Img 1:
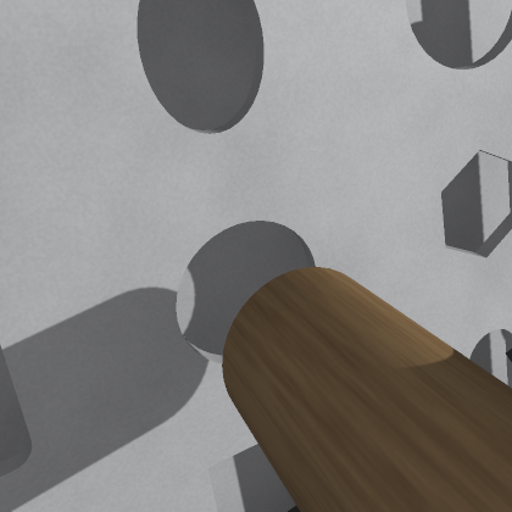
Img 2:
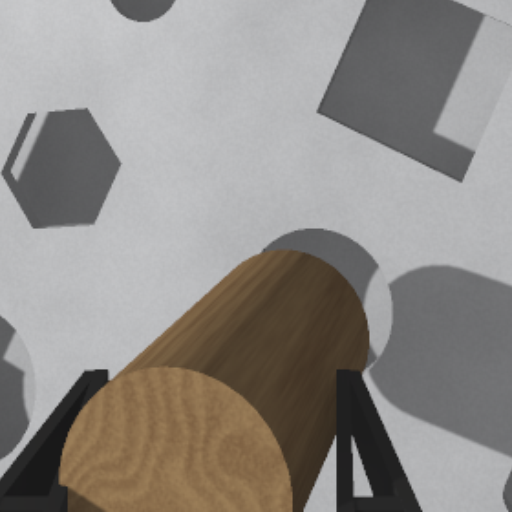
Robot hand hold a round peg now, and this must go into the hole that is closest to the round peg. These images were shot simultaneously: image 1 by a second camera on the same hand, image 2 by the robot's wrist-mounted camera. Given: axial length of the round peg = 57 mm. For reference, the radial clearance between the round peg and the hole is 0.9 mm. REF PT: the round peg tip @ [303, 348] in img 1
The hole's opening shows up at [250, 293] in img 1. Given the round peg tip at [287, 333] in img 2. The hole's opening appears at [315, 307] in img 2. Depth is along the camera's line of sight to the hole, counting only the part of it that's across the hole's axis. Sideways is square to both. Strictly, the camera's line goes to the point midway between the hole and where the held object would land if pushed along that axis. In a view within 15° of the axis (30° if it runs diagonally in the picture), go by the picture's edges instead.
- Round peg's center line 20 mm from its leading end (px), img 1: [359, 407]
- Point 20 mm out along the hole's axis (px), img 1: [292, 337]
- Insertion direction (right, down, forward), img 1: [-0.43, -0.19, 0.88]
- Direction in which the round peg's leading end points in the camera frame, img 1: [-0.40, -0.15, 0.91]
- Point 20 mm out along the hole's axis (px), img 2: [292, 335]
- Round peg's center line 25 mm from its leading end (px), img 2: [248, 388]
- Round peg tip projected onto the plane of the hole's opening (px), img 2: [315, 302]
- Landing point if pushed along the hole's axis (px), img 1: [253, 296]

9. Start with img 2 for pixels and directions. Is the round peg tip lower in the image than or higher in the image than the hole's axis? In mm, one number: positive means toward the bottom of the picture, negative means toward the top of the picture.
-1

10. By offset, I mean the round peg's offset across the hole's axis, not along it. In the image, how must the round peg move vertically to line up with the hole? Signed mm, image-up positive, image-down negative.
-1 mm

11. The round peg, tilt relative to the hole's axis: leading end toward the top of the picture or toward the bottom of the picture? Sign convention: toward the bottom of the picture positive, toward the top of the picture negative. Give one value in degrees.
-3.4

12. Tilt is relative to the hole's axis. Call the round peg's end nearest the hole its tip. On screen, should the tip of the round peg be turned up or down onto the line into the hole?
down

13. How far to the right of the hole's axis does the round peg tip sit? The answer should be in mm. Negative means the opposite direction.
0
